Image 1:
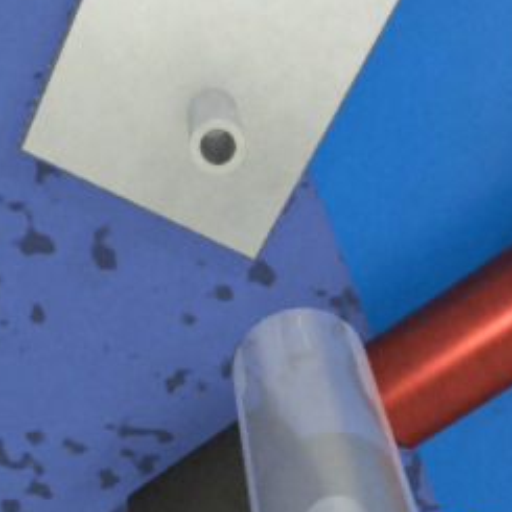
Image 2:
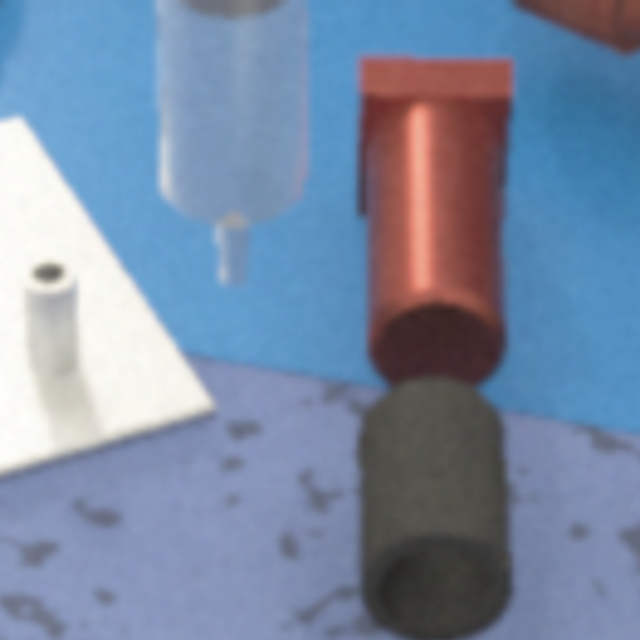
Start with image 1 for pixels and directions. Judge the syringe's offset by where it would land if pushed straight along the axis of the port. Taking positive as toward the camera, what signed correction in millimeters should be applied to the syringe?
+25 mm
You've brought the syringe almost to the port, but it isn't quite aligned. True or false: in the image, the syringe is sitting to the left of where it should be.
False
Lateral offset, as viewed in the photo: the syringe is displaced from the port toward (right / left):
Right
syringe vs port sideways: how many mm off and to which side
5 mm, right
